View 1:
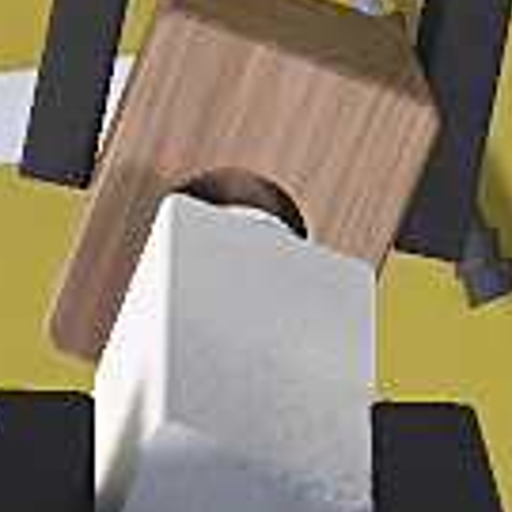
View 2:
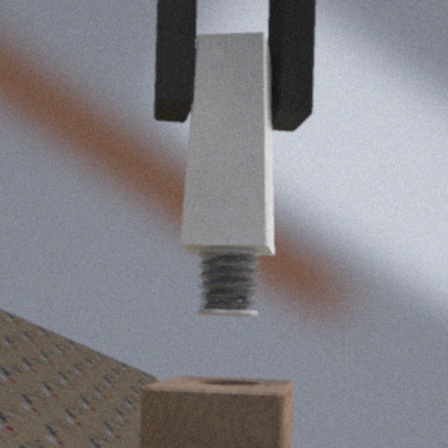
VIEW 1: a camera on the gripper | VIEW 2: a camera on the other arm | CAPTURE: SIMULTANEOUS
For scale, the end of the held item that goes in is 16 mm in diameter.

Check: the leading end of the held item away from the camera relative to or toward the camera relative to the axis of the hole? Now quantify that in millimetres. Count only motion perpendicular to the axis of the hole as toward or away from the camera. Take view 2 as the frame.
toward, 2 mm
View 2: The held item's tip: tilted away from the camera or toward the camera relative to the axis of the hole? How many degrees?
0°
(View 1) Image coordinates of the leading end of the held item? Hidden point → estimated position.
(235, 278)
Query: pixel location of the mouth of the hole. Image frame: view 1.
(233, 246)
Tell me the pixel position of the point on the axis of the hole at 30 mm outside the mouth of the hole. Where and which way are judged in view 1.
(230, 335)
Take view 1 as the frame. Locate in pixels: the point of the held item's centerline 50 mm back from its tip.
(230, 468)
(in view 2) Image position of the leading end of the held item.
(227, 315)
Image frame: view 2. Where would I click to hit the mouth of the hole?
(225, 382)
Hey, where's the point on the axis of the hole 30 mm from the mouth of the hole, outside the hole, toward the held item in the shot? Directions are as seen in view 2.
(228, 263)
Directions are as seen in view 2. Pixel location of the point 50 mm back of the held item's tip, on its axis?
(233, 116)
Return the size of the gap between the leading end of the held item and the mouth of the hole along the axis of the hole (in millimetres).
17 mm
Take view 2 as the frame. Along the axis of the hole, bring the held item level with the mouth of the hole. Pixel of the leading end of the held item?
(225, 382)
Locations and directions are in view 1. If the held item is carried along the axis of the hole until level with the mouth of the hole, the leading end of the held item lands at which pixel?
(236, 232)
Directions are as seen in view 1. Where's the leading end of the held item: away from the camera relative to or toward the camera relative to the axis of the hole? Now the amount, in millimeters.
toward, 2 mm
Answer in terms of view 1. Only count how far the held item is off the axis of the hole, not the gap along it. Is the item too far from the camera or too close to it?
Too close to the camera, by 2 mm.
